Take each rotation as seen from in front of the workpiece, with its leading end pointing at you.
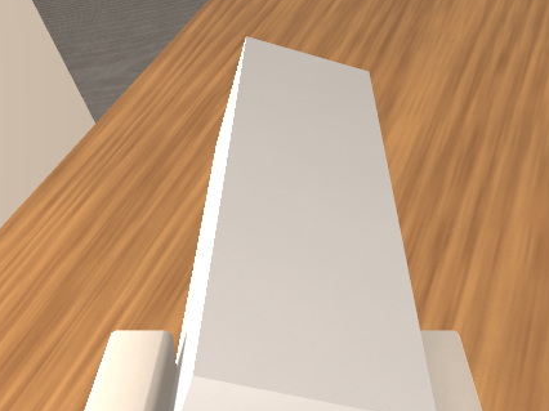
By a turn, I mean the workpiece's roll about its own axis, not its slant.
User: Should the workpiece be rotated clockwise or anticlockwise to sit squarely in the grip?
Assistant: Clockwise
